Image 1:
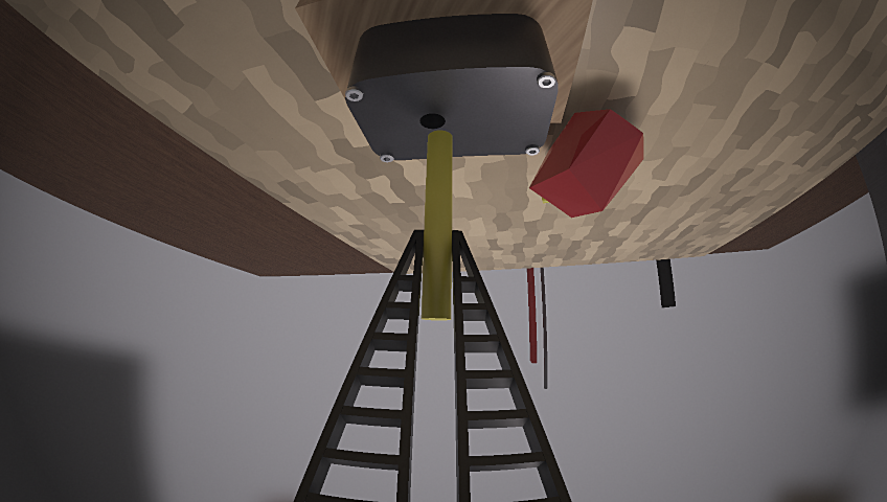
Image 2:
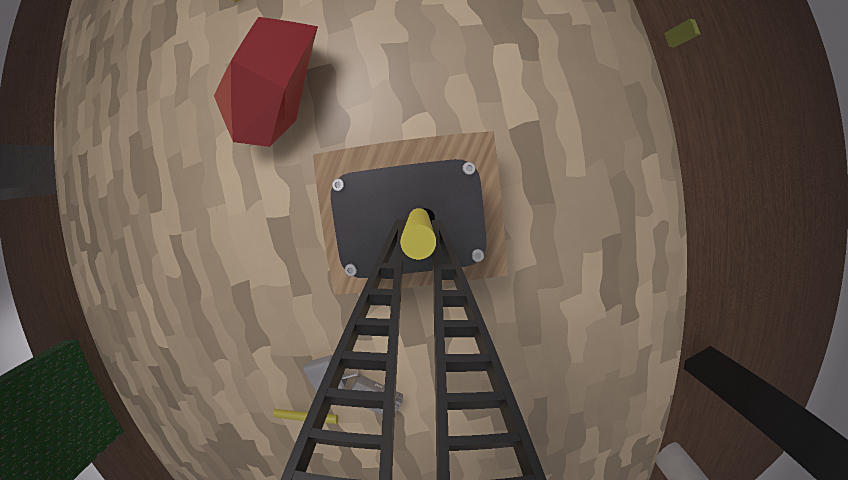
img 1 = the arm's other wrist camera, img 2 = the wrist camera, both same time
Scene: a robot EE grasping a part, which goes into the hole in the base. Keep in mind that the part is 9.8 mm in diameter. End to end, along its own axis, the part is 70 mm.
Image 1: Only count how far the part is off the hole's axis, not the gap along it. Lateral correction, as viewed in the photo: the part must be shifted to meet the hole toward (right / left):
Left
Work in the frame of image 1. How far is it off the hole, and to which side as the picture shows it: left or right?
3.2 mm to the right
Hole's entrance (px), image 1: [432, 121]
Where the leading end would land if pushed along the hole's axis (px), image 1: [440, 122]
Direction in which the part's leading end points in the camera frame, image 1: [0.02, -0.96, 0.28]
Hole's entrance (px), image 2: [425, 218]
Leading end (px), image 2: [418, 218]
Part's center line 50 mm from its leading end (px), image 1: [437, 261]
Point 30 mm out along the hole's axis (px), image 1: [431, 186]
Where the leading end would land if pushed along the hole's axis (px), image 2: [419, 216]
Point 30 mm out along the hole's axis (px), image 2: [425, 224]
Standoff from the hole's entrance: 7.7 mm
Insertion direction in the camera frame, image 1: [0.00, -0.96, 0.27]
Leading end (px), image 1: [440, 137]
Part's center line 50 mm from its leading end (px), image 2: [418, 232]
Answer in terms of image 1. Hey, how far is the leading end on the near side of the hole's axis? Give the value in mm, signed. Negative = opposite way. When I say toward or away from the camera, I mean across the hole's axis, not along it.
-0.6
